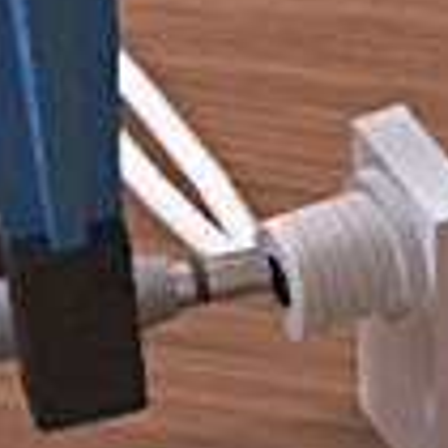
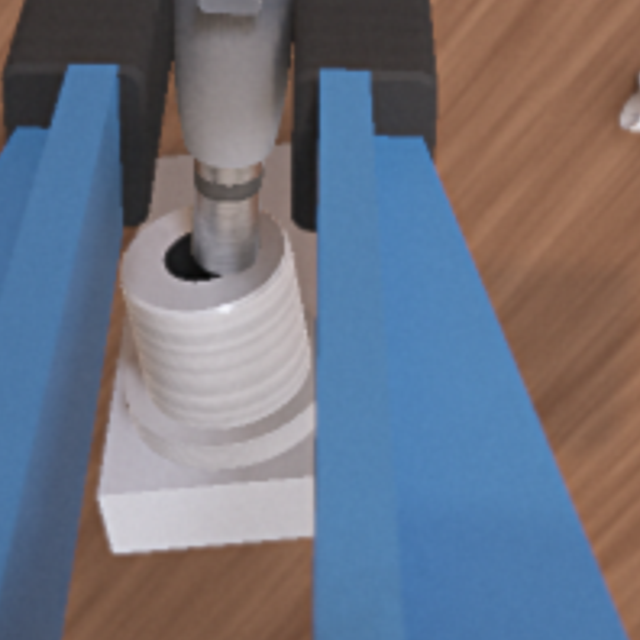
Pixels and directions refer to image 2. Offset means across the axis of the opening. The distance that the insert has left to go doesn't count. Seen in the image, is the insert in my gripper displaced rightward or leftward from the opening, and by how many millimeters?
Rightward, 1.9 mm
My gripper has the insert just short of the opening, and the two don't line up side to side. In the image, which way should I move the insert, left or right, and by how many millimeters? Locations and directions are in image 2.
Left, 1.9 mm
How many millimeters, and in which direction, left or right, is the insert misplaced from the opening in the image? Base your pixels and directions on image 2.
1.9 mm, right
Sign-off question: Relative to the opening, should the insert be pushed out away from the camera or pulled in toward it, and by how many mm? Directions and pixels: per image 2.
Out away from the camera, 1.4 mm
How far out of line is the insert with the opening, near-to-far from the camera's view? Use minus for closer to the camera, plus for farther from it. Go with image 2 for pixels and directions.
-1.4 mm
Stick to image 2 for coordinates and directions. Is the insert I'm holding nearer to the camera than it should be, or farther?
It's nearer than it should be.
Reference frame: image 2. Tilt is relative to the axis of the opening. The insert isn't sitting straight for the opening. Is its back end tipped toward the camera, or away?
Toward
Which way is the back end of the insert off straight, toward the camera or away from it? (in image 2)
Toward the camera, by 2°.
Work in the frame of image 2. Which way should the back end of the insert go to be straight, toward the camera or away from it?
Away from the camera, by 2°.
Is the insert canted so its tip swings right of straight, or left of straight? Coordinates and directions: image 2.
Left
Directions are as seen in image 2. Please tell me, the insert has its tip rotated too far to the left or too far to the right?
Too far to the left.
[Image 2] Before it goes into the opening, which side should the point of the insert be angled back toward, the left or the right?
It should be angled back toward the right.
